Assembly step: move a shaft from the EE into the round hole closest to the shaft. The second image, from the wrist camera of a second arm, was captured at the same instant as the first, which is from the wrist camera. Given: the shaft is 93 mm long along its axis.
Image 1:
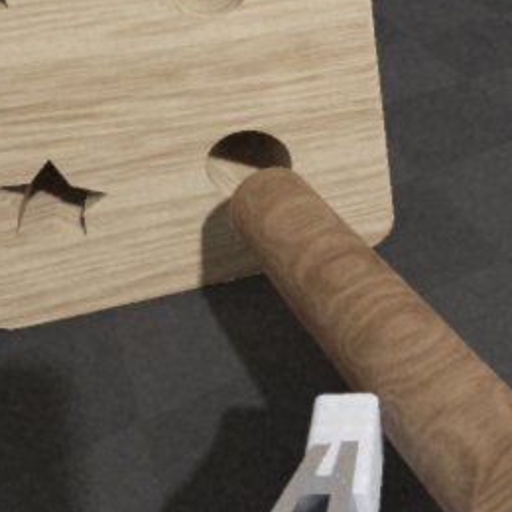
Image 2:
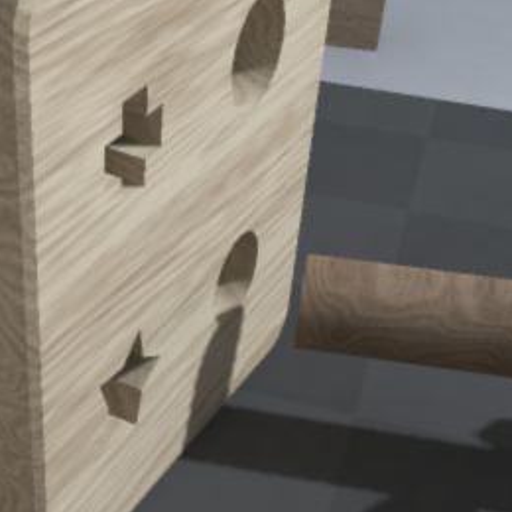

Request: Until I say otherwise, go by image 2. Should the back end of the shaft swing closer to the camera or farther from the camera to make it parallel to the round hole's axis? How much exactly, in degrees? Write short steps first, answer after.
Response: If it were straight, the shaft would be seen about 74° from end-on
It's seen about 88° from end-on
Its back end leans 88 - 74 = 14° farther from the camera, so its tip points closer to the camera
Final answer: Closer, 14 degrees

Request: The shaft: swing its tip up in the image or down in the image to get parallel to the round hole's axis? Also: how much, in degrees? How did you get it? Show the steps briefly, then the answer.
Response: Tip at (301, 301)
30 mm back along its center line: (440, 319)
If it were straight, that would be at (431, 346)
The difference has a component of 28.1 px up in the image
At about 4.79 px/mm, that's 28.1 / 4.79 = 5.9 mm
Its back end leans asin(5.9 / 30) = 11° that way, so its tip points down in the image
Final answer: Up, 11 degrees

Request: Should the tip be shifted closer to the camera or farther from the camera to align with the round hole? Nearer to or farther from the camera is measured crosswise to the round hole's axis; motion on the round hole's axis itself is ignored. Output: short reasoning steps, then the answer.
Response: Image 2: tip at (301, 301), round hole at (236, 277)
Image 1: tip at (269, 205), round hole at (249, 166)
Let g be the gap along the axis, d the offset away from image 2's camera, and s the offset downward in image 2
s ≈ 0.2 mm
In image 2 it looks 15.2 mm out along the axis: 0.94 g + 0.34 d = 15.2
In image 1 it looks 3.3 mm across the axis (right is positive): 0.87 d - 0.5 s = 3.3
Solving: g = 14.8 mm, d = 3.9 mm
Final answer: Closer

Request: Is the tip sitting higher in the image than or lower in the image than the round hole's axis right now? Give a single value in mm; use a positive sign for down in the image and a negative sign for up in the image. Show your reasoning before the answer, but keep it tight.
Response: Tip at (301, 301), round hole at (236, 277)
Gap along the axis ≈ 14.7 mm
Pushed straight in, it lands at (241, 280)
Its miss has a component of 1.1 px down in the image
Scale that way ≈ 4.57 px/mm
Offset = 1.1 / 4.57 = 0.2 mm
Final answer: +0.2
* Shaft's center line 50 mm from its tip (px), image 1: (373, 326)
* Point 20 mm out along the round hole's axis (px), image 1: (256, 212)
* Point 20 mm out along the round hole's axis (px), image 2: (319, 306)
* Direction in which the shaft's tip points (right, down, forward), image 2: [-0.98, -0.15, 0.14]
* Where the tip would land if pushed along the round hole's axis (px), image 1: (263, 172)
